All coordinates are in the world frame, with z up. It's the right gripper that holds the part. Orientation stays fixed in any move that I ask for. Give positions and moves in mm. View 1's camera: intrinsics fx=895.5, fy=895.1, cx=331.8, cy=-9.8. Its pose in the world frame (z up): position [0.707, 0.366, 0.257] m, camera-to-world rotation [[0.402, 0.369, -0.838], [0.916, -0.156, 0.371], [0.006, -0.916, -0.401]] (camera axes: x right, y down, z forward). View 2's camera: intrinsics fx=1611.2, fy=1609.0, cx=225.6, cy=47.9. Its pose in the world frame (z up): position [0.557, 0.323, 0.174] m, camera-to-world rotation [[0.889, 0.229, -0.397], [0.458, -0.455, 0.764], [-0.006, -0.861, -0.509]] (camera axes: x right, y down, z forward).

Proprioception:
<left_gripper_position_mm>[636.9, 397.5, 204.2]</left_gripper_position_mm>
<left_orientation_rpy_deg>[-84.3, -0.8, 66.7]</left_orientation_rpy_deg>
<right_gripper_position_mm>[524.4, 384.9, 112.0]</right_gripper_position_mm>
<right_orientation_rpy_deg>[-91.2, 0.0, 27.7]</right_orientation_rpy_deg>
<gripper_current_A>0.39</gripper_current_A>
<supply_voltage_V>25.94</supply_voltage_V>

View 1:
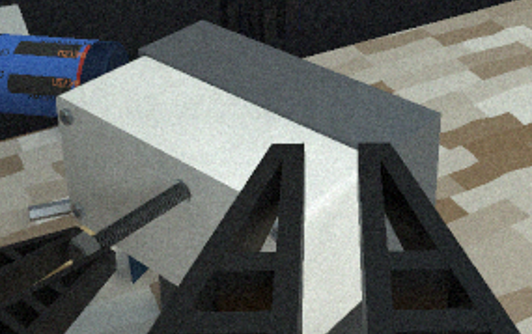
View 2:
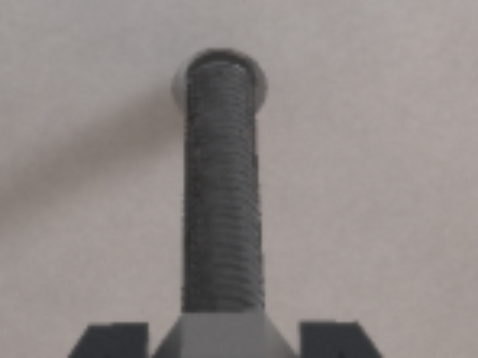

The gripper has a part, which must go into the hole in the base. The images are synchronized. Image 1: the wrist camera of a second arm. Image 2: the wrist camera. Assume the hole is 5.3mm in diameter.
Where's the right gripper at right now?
[524.4, 384.9, 112.0]
